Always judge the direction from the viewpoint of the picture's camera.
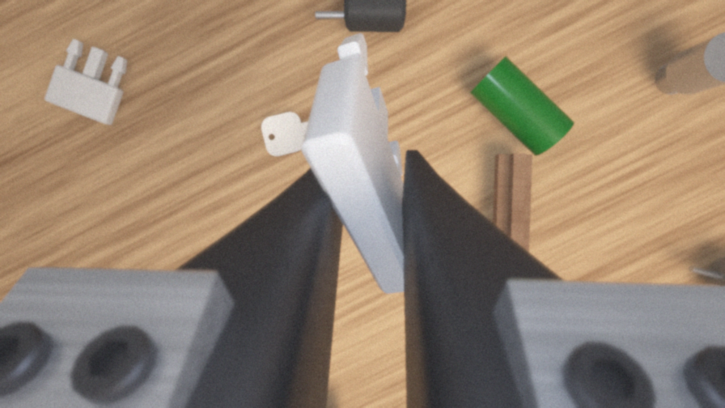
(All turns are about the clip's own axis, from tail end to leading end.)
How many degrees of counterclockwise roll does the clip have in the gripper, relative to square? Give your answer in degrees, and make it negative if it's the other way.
17
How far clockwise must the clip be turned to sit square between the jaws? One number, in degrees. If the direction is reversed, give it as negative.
17
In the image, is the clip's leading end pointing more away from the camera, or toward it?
Away
